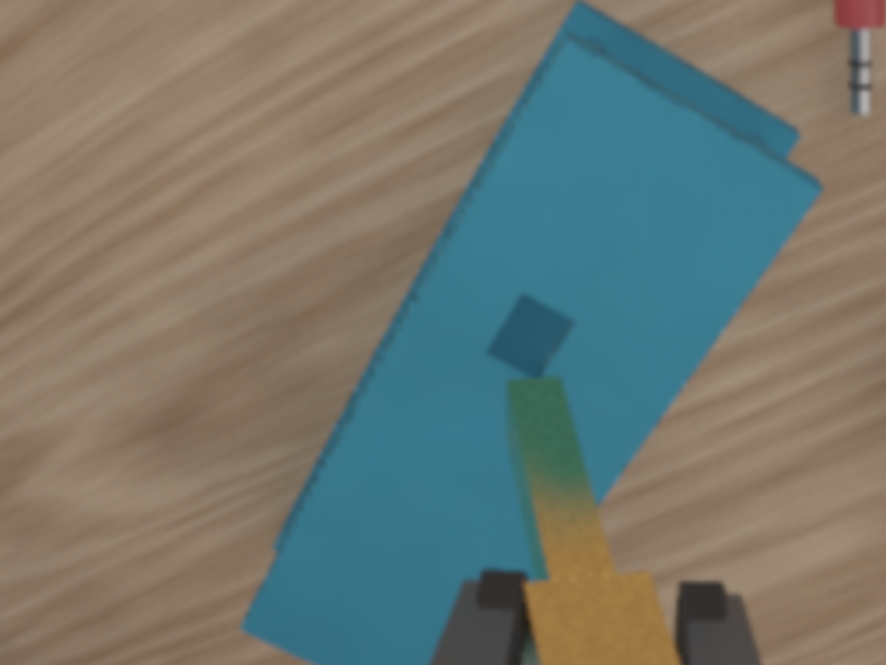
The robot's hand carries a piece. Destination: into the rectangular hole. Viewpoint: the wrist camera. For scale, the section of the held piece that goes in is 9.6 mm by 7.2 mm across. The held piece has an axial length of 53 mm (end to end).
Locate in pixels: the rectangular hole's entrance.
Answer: [530, 337]

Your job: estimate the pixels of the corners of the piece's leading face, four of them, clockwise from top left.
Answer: [506, 379], [560, 376], [558, 432], [505, 436]

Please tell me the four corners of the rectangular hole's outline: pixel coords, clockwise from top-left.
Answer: [522, 292], [576, 321], [538, 381], [484, 353]

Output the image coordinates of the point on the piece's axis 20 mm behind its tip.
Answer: [557, 510]

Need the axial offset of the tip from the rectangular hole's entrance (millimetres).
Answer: 9 mm

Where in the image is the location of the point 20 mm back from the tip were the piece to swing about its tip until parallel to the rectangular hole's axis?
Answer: [520, 493]

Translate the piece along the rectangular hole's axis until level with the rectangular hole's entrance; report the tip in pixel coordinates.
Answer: [538, 372]

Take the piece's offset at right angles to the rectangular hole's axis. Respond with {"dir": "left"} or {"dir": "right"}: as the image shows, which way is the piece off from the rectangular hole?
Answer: {"dir": "right"}

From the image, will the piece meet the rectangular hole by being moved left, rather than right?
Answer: Yes

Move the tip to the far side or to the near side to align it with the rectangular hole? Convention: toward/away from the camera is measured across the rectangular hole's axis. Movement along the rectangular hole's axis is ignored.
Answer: near side

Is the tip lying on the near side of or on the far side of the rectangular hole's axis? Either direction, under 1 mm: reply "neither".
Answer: far side

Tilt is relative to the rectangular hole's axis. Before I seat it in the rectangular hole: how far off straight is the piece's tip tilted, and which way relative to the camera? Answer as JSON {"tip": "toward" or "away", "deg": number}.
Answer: {"tip": "toward", "deg": 6}

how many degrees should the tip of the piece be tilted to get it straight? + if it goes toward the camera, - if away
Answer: -6°

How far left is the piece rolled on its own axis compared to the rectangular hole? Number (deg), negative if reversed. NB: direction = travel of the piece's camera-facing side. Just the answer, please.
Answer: 27

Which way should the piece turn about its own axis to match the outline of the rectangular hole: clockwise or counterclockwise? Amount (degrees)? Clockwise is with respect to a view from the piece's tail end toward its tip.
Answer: clockwise, 27°

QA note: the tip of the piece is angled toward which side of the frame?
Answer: Left

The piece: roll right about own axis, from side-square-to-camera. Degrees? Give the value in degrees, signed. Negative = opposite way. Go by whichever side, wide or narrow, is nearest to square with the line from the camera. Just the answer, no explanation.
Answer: 11
